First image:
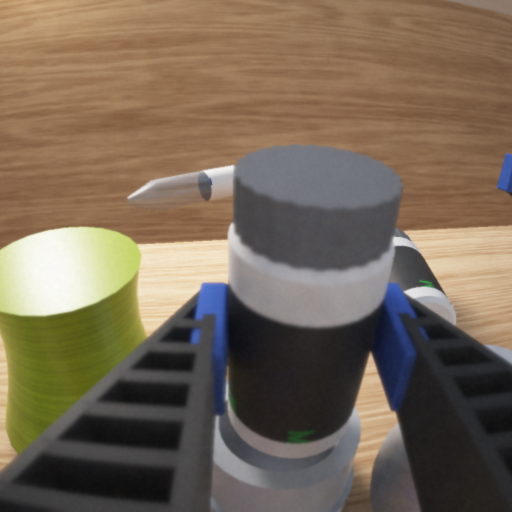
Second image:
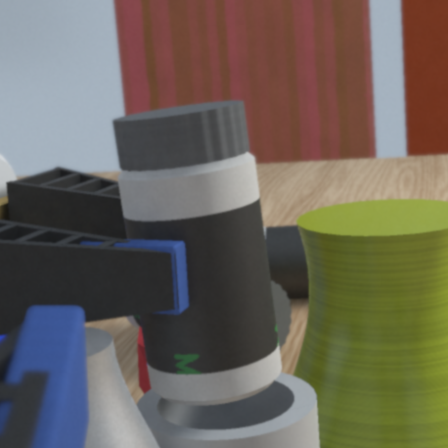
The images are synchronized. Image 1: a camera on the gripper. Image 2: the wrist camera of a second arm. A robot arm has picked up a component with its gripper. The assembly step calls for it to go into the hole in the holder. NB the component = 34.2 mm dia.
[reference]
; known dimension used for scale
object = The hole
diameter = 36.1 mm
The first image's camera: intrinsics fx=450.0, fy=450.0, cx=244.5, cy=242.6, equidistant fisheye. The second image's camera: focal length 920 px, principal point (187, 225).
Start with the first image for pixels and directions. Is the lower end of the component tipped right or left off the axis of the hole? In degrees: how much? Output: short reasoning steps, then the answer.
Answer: Lower end at (289, 411)
50 mm back along its center line: (309, 262)
If it were straight, that would be at (305, 255)
The difference has a component of 4.3 px right
At about 4.66 px/mm, that's 4.3 / 4.66 = 0.9 mm
Its top leans asin(0.9 / 50) = 1° that way, so its lower end points left
So: left, 1°
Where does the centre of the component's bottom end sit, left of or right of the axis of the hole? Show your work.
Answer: Lower end at (289, 411), hole at (280, 421)
Gap along the axis ≈ 5.9 mm
Pushed straight in, it lands at (287, 424)
Its miss has a component of 7.3 px right
Scale that way ≈ 3.45 px/mm
Offset = 7.3 / 3.45 = 2.1 mm
So: right
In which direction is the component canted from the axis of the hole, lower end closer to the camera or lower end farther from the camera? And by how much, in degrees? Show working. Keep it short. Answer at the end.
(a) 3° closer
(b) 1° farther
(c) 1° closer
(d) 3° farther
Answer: Lower end at (289, 411)
50 mm back along its center line: (309, 262)
If it were straight, that would be at (305, 255)
The difference has a component of 6.2 px closer to the camera
At about 2.26 px/mm, that's 6.2 / 2.26 = 2.7 mm
Its top leans asin(2.7 / 50) = 3° that way, so its lower end points farther from the camera
So: d
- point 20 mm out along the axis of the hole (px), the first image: (285, 373)
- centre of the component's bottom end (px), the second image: (216, 382)
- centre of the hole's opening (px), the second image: (225, 400)
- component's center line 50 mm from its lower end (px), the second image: (189, 192)
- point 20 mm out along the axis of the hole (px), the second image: (219, 327)
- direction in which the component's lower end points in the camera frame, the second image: [0.14, 0.97, 0.19]
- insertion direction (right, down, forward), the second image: [0.09, 0.98, 0.20]
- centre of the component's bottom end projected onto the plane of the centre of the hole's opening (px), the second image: (218, 403)
